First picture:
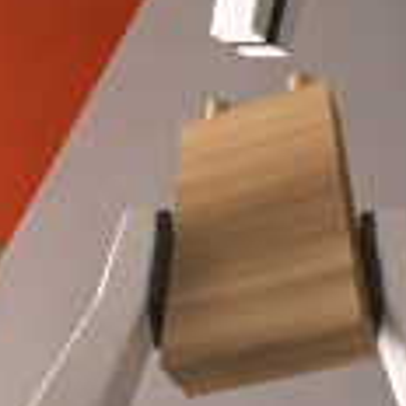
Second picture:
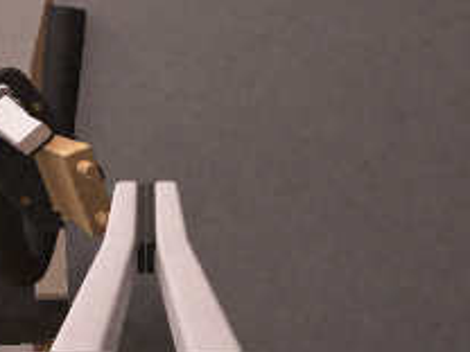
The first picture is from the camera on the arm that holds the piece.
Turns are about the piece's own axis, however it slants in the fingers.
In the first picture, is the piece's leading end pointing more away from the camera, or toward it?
away
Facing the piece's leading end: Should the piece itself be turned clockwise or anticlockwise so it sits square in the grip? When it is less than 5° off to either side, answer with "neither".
anticlockwise
